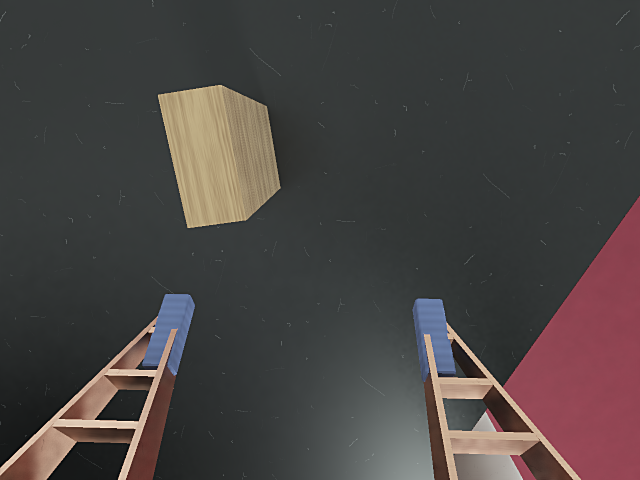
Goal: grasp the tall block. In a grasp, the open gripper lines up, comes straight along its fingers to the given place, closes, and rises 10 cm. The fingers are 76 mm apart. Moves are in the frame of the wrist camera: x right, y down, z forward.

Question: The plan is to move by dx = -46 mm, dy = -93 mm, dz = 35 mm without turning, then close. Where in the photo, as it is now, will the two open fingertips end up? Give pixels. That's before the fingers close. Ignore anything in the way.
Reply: (110, 73) and (286, 73)

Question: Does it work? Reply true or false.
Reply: false
